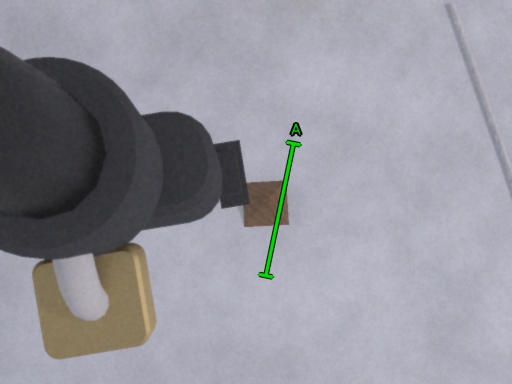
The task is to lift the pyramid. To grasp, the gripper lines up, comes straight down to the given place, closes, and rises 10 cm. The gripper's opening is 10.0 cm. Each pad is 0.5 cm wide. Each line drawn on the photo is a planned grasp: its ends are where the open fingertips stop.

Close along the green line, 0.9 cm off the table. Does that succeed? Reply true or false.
false
